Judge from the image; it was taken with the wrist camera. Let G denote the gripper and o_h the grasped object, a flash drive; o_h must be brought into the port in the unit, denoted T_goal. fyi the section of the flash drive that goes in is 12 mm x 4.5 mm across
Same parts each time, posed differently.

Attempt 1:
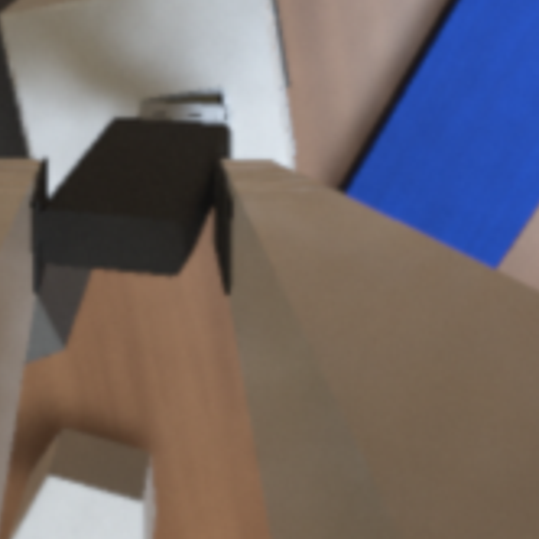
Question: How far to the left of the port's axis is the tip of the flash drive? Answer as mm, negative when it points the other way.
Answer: 0.0
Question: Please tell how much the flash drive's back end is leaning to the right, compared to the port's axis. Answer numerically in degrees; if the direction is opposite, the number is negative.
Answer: -6
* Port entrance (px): [185, 112]

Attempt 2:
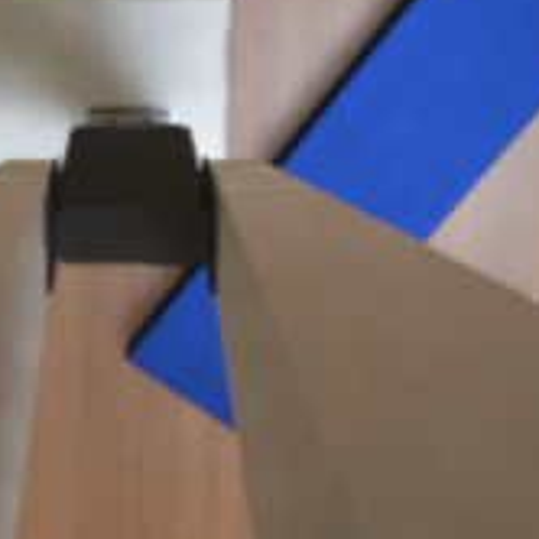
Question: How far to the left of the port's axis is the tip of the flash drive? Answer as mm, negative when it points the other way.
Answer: 0.0
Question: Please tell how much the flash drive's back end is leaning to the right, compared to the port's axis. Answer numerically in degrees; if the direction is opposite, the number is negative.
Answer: 0
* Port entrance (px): [130, 124]
